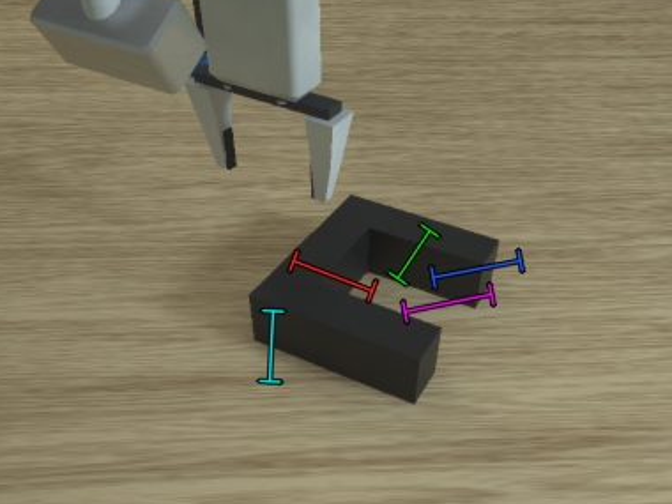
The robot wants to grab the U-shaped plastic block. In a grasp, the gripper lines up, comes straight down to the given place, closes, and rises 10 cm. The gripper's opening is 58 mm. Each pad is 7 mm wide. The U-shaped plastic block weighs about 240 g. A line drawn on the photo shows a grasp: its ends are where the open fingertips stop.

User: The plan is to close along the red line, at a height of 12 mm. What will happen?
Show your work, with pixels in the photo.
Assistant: Open fingertips: (293, 260) and (372, 290)
Way in: clear.
The fingers overlap it by 23 mm from their tips.
Width at the pads: 28 mm
Once gripped, the pads press on it head-on.
Weight: about 240 g
Center of mass: (366, 284), 30 mm horizontally from the middle of where it's gripped
The pads can hold that.
Answer: It's held firmly, and lifts cleanly.
